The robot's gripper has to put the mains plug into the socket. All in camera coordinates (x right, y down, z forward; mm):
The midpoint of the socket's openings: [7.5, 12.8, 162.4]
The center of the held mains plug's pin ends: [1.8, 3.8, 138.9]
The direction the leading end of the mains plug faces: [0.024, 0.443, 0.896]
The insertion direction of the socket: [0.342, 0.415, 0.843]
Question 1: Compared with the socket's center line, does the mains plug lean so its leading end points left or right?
Left
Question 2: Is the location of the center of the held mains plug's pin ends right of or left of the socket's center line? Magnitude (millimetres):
Right, 3 mm
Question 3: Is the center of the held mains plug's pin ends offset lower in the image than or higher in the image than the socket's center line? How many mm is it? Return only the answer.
Lower, 2 mm
